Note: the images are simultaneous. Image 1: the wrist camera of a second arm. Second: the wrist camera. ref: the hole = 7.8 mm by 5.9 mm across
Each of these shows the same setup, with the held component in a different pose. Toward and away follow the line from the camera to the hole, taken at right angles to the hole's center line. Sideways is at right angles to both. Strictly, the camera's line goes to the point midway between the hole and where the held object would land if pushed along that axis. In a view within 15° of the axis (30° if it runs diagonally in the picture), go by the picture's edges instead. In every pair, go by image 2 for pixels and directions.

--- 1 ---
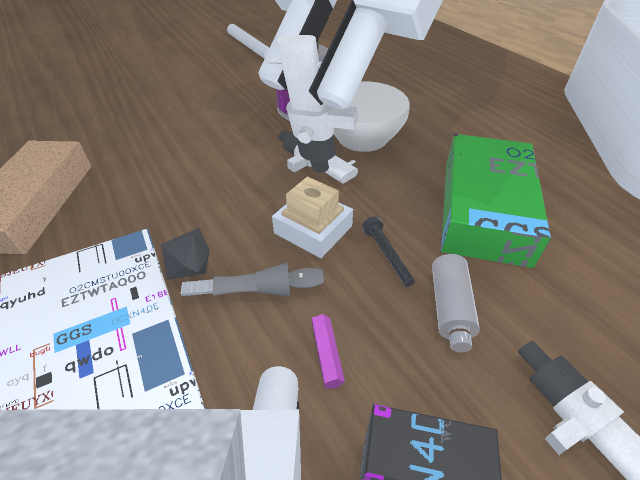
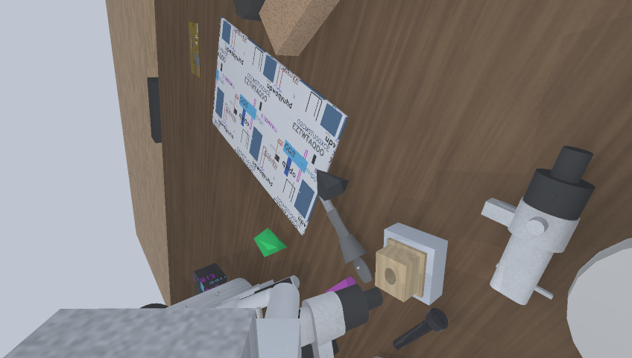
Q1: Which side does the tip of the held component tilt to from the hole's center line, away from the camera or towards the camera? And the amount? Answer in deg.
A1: 7.0 deg towards
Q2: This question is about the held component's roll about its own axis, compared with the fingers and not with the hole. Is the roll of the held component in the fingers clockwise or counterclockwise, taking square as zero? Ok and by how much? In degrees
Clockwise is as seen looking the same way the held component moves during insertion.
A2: 17.2 deg counterclockwise
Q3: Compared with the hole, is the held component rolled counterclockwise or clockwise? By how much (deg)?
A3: 17.2 deg counterclockwise
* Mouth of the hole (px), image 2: [389, 276]

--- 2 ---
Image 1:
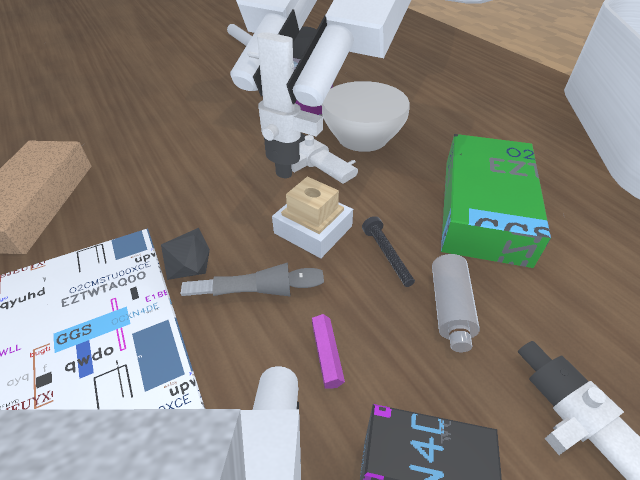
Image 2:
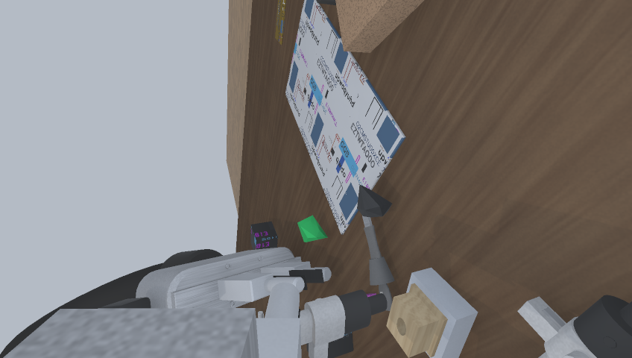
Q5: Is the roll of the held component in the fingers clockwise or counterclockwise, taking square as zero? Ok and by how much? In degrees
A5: 2.6 deg clockwise
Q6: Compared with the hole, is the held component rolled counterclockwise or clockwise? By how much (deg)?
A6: 8.0 deg counterclockwise
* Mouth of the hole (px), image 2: [400, 326]

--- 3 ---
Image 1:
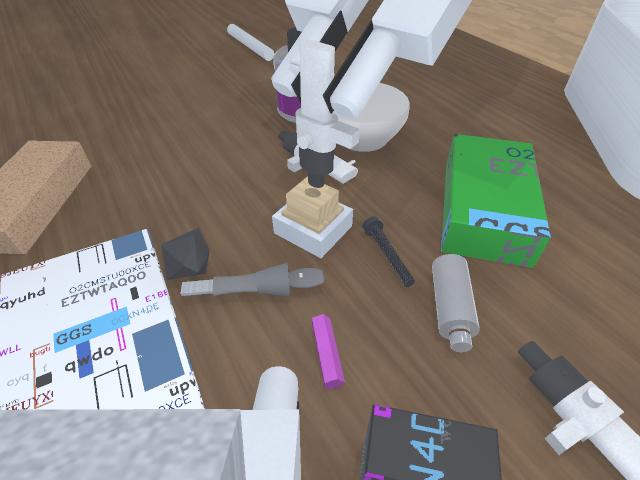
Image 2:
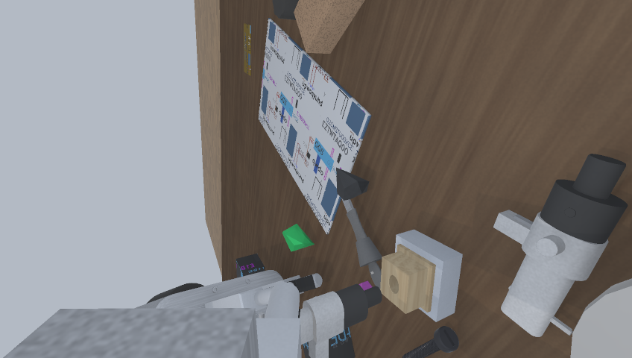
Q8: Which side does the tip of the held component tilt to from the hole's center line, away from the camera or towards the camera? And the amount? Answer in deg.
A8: 0.3 deg away
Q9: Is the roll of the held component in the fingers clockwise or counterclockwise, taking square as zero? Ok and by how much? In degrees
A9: 0.0 deg
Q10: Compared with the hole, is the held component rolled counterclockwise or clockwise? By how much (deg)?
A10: 0.0 deg
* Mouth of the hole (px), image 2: [393, 284]
